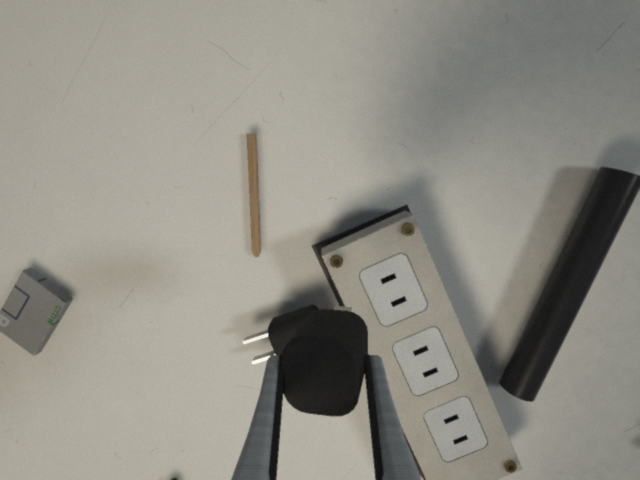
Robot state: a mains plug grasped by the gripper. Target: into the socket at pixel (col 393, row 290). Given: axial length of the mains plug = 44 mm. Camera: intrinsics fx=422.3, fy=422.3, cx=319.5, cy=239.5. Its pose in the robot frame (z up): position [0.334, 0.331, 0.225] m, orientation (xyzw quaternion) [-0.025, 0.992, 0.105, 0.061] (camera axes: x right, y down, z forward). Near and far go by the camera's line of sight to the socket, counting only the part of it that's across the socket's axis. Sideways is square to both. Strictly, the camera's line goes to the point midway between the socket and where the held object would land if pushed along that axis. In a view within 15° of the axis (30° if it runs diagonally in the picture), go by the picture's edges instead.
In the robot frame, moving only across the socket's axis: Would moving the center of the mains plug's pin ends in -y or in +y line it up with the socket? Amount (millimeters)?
-y, 2.5 mm

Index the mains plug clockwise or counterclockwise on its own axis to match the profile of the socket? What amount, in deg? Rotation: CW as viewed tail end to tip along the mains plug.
counterclockwise, 25°

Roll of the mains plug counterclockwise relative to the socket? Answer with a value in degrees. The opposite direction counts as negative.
-25

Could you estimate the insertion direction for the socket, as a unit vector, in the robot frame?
[0.12, 0.06, -0.99]

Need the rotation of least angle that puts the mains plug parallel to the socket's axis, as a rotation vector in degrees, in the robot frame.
[1, -12, -1]

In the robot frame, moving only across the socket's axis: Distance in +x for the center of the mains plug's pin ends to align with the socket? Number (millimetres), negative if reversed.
-26.5

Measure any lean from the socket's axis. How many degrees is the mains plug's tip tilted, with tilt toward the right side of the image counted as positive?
12°

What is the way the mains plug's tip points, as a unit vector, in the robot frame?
[-0.09, 0.04, -1.00]

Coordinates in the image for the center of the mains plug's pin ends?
[343, 323]

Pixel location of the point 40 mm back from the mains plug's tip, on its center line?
[322, 371]

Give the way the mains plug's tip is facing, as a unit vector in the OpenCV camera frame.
[0.21, -0.16, 0.96]

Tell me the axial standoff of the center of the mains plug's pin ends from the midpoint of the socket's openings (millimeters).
43.4 mm

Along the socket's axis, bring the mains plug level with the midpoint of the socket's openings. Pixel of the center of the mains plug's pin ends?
[338, 293]
